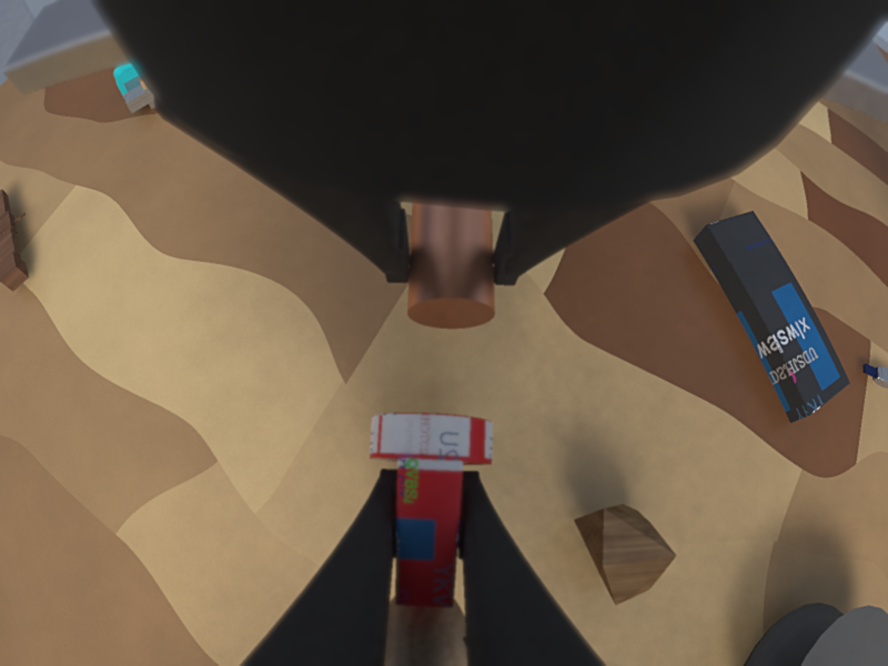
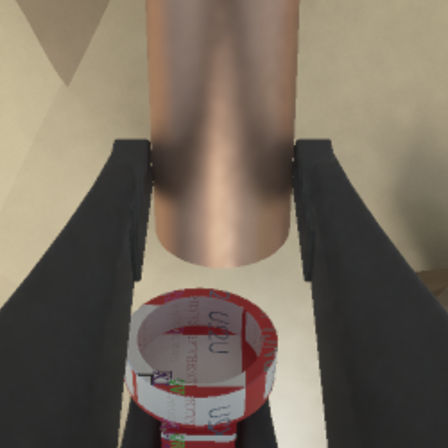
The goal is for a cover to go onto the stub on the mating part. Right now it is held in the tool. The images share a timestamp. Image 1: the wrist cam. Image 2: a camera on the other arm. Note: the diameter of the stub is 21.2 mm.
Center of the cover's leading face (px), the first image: [432, 421]
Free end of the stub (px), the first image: [451, 314]
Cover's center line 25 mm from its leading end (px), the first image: [427, 531]
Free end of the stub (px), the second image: [222, 225]
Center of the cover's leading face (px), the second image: [199, 338]
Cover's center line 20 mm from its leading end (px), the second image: [199, 405]
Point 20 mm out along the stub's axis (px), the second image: [222, 315]
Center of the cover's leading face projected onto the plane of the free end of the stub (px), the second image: [197, 225]
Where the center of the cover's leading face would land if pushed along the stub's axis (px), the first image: [434, 314]
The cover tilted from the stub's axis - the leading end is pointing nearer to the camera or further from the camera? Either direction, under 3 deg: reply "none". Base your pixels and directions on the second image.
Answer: none
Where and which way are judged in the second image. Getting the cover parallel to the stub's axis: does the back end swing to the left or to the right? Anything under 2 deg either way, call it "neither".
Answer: neither
